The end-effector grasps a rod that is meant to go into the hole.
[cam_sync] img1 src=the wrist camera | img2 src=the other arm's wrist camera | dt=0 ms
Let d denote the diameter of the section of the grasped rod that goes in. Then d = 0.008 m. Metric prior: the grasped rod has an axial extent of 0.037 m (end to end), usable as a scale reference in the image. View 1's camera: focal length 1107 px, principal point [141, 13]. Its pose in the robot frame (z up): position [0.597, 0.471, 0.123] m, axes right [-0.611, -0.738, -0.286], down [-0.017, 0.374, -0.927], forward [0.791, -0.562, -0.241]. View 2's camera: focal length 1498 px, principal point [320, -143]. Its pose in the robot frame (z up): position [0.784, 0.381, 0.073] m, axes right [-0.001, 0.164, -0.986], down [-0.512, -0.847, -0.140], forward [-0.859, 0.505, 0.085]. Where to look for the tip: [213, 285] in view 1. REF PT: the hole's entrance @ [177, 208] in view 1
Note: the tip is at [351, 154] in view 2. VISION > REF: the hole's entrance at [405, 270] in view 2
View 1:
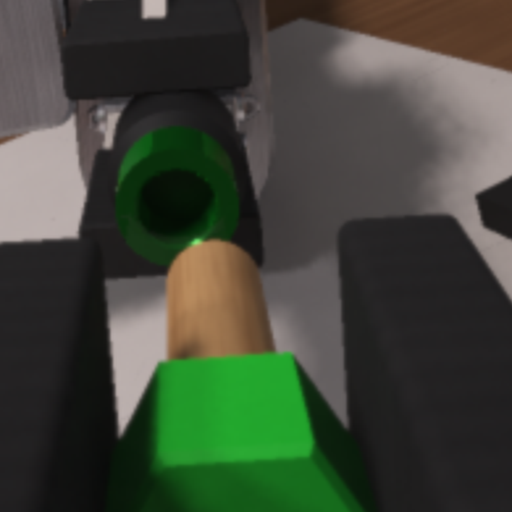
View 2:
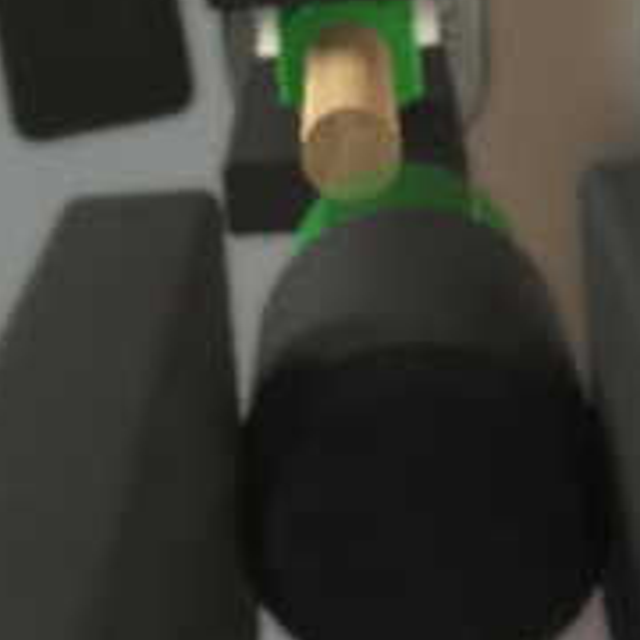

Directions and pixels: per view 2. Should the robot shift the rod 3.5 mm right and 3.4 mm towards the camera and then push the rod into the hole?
Yes. It's already straight, so go ahead.
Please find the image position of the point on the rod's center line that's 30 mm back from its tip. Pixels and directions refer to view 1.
[236, 494]
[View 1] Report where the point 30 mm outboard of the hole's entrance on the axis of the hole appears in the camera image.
[179, 331]
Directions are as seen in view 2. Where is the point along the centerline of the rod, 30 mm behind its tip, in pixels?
[348, 50]
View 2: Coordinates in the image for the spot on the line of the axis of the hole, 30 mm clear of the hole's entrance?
[393, 110]
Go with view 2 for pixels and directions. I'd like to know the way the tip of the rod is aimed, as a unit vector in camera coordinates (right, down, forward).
[-0.01, 0.15, -0.99]
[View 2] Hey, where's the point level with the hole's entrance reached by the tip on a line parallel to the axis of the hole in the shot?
[349, 324]
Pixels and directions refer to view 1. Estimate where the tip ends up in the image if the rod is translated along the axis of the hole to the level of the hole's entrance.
[203, 174]
